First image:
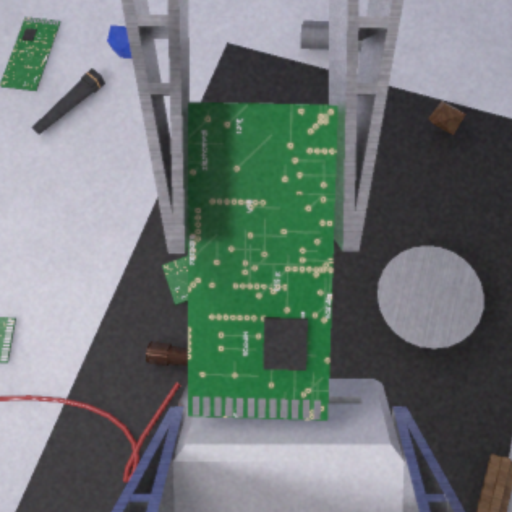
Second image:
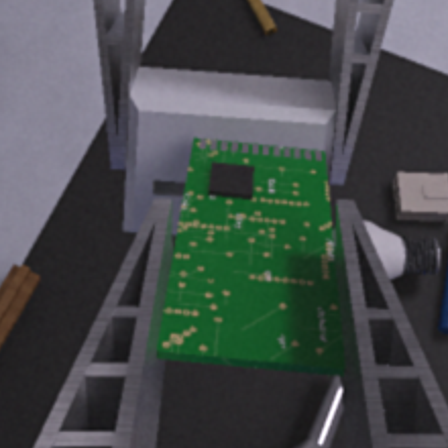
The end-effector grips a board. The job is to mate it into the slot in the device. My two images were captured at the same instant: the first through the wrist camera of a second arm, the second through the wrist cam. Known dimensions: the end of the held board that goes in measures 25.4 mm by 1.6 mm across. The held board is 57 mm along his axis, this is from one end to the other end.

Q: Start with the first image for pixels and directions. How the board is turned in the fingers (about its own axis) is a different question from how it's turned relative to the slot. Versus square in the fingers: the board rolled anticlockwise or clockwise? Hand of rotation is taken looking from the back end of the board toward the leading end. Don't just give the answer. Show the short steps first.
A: Across its leading end, its midline runs from (189, 415) to (327, 419)
Square in the fingers, that would run from (188, 418) to (327, 416)
So it's rolled about 5° clockwise
Final answer: clockwise
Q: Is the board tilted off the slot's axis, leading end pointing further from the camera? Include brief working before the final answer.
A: If it were straight, the board would be seen about 62° from end-on
It's seen about 63° from end-on
Its back end leans 63 - 62 = 1° further from the camera, so its leading end points nearer to the camera
Final answer: no
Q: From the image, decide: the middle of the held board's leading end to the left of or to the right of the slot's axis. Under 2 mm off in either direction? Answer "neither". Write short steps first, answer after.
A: Leading end at (258, 417), slot at (293, 400)
Gap along the axis ≈ 2.7 mm
Pushed straight in, it lands at (258, 431)
Its miss has a component of 35.6 px to the left
Scale that way ≈ 5.23 px/mm
Offset = 35.6 / 5.23 = 6.8 mm
Final answer: left
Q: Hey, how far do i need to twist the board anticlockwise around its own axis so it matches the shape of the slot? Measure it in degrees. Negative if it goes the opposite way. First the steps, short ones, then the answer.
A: Across its leading end, its midline runs from (189, 415) to (327, 419)
Matched to the slot, that would run from (188, 415) to (327, 418)
So it's rolled about 1° clockwise
Final answer: 1
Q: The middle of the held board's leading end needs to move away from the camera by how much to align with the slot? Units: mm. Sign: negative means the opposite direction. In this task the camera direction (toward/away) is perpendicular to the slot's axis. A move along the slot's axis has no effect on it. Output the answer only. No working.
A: 11.8
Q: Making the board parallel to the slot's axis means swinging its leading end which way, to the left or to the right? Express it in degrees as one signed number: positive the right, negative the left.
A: 1
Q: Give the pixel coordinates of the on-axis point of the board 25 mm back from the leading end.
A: (260, 284)
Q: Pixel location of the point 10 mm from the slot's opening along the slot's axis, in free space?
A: (294, 353)
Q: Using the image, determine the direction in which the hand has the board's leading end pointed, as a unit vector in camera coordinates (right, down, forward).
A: [-0.02, 0.99, 0.17]
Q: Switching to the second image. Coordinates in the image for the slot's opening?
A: (220, 192)
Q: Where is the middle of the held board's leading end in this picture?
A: (259, 147)
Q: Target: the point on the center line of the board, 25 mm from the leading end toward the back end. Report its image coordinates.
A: (256, 223)
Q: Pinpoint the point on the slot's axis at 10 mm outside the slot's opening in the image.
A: (218, 220)
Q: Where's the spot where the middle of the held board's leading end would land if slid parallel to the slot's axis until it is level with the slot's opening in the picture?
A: (258, 140)
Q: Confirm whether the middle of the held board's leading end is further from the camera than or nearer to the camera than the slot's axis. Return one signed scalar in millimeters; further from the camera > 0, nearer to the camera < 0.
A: -11.5
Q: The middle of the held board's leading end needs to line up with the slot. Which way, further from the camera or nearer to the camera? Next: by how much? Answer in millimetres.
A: 11.5 mm further
